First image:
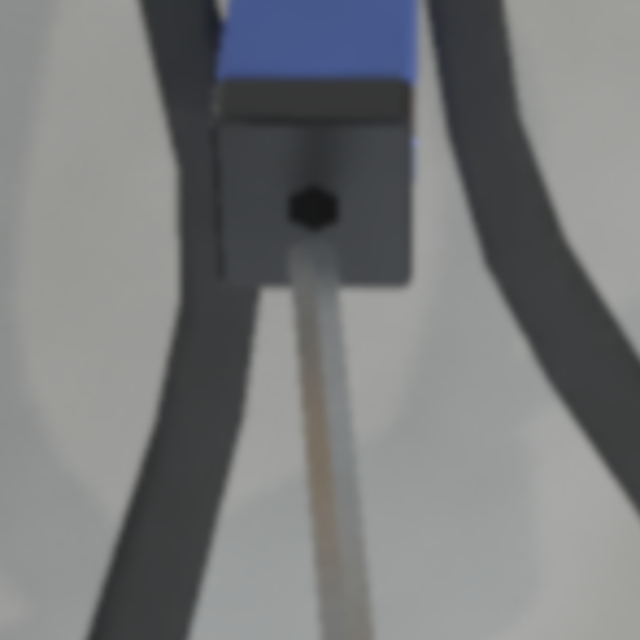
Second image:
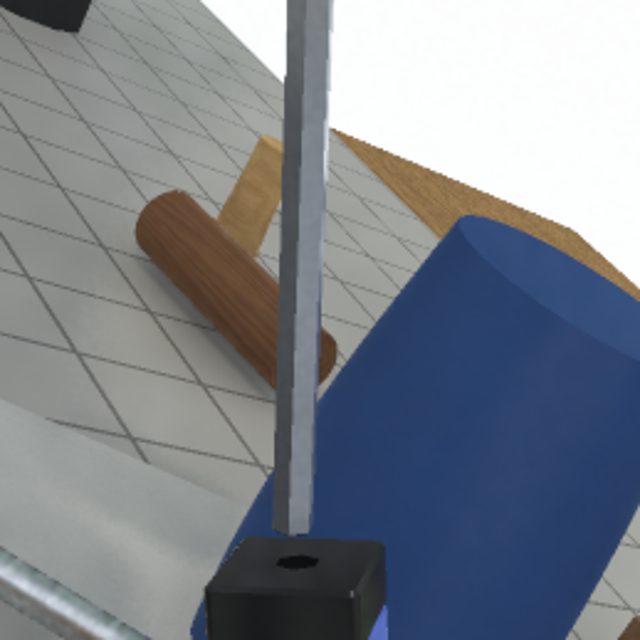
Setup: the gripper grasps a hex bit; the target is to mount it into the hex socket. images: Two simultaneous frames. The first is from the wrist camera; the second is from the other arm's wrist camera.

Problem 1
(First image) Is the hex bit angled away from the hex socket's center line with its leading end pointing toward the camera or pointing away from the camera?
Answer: toward
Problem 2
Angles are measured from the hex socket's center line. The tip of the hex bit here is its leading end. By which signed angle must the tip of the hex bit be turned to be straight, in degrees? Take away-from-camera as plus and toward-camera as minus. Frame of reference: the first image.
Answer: +5°
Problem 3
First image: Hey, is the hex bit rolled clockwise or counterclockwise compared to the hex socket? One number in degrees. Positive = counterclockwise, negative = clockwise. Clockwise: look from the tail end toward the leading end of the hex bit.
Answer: 2
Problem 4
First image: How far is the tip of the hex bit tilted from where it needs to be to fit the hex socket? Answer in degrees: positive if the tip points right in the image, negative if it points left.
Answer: -6°
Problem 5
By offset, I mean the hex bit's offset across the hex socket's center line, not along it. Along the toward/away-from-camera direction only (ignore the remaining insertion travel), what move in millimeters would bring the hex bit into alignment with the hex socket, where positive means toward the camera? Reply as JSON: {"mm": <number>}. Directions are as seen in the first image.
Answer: {"mm": 1.3}
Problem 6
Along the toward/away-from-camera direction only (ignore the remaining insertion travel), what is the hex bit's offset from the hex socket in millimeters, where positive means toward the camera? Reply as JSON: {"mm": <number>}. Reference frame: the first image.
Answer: {"mm": -1.3}
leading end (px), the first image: (312,255)
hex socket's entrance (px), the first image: (313,208)
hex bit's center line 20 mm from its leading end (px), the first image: (333,485)
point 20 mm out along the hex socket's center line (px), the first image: (299,409)
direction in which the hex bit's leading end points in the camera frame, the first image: [-0.07, -0.74, 0.67]
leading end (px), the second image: (292,529)
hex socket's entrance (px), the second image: (297,562)
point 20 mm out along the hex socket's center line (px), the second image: (286,310)
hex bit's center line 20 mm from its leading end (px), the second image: (301,275)
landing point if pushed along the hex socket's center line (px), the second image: (294,567)
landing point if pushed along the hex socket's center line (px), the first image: (314,226)
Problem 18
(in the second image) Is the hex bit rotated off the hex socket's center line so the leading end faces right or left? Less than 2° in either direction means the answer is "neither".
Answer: left
